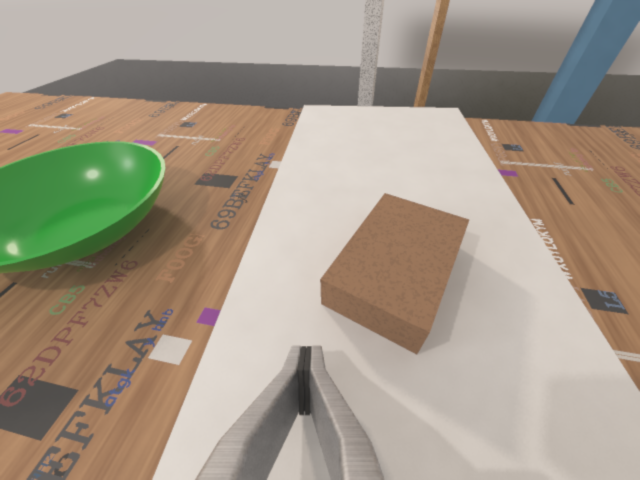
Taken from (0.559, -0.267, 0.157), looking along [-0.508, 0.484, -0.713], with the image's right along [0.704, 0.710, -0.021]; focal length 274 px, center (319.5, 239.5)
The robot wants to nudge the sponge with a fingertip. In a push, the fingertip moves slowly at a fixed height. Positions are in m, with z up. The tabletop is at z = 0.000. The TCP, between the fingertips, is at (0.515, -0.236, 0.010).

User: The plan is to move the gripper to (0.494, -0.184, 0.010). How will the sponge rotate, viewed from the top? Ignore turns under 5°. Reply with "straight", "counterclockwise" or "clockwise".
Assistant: clockwise
